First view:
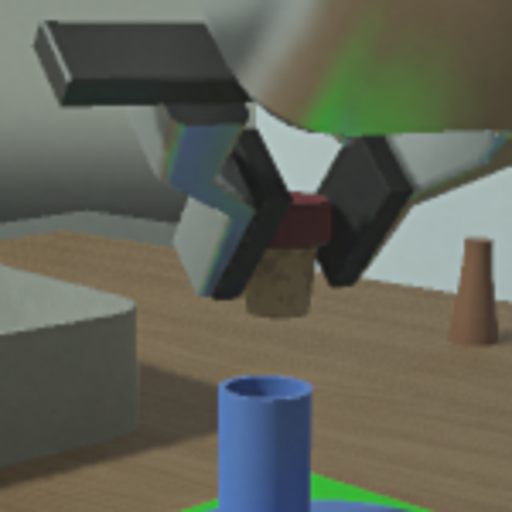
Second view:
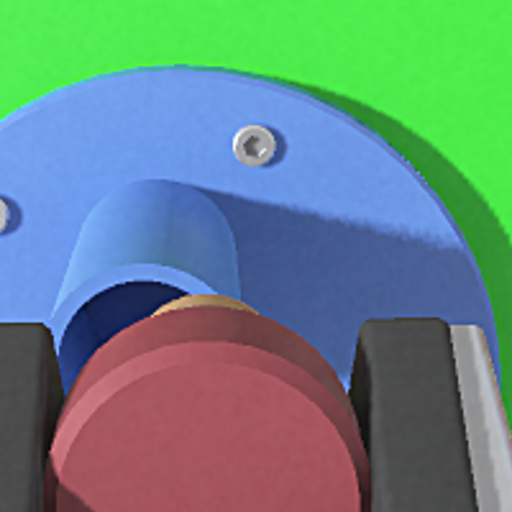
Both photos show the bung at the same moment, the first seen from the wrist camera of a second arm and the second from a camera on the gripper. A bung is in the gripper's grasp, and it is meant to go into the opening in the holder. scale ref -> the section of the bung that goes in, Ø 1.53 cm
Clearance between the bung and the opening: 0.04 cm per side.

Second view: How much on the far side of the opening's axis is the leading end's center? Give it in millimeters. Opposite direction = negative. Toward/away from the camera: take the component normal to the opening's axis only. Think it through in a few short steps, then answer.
The second view: leading end at (206, 369), opening at (143, 363)
The first view: leading end at (277, 311), opening at (265, 387)
Let g be the gap along the axis, d the offset away from the second view's camera, and s the offset to the right in the second view
s ≈ 5.5 mm
In the second view it looks -0.1 mm out along the axis: 0.37 g + 0.93 d - 0.06 s = -0.1
In the first view it looks 15.5 mm out along the axis: 0.96 g - 0.24 d + 0.12 s = 15.5
Solving: g = 14.1 mm, d = -5.4 mm
Answer: -5.4

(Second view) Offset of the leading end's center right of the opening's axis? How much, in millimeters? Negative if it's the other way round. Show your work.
Leading end at (206, 369), opening at (143, 363)
Gap along the axis ≈ 14.0 mm
Pushed straight in, it lands at (205, 311)
Its miss has a component of 59.0 px right
Scale that way ≈ 10.67 px/mm
Offset = 59.0 / 10.67 = 5.5 mm
Answer: 5.5
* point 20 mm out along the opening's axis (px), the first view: (266, 289)
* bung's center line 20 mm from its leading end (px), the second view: (207, 486)
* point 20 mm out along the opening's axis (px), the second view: (131, 462)
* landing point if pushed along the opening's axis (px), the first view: (277, 378)
